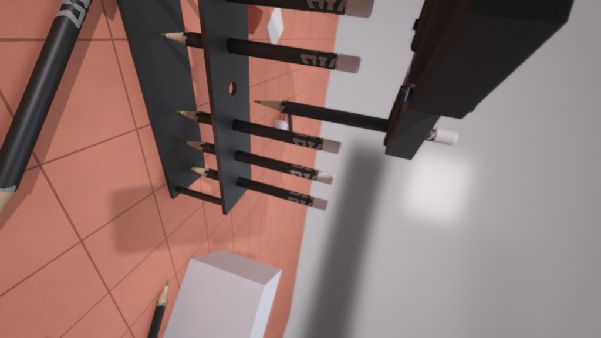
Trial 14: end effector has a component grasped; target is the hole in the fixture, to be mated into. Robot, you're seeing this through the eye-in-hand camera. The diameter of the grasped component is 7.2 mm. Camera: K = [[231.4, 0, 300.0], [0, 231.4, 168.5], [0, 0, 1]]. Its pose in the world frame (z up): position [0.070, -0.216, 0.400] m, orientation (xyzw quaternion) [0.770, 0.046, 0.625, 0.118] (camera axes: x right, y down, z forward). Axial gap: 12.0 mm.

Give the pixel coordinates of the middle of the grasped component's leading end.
(253,101)
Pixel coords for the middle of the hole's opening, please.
(233,88)
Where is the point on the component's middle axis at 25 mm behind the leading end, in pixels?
(295,108)
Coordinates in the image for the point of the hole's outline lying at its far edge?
(236,89)
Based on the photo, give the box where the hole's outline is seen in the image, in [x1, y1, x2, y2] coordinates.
[229, 81, 236, 95]
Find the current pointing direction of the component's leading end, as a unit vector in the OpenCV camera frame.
[-0.97, -0.21, 0.13]
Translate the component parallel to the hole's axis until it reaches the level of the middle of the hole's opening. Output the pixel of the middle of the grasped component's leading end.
(235,97)
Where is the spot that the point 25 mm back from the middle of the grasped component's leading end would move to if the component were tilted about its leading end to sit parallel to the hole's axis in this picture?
(294,109)
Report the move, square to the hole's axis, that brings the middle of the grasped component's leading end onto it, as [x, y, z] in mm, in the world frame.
[-3.9, 4.0, 0.0]
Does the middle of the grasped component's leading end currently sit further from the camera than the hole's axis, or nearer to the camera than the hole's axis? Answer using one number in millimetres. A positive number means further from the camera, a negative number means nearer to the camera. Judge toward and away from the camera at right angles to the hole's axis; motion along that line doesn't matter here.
+3.3
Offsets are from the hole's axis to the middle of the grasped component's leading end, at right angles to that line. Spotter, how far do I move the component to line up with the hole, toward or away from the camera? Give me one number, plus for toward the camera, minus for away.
+3.3 mm
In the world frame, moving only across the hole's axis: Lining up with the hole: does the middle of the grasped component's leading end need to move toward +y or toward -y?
+y
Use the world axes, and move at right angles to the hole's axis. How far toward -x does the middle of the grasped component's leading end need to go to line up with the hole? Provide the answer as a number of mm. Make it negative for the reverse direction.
+3.9
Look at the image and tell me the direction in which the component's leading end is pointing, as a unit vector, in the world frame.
[-0.06, -0.02, -1.00]
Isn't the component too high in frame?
No
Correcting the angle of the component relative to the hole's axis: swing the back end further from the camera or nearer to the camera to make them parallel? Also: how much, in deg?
4 deg nearer
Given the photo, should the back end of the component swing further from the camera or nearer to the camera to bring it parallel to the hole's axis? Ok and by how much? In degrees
4 deg nearer
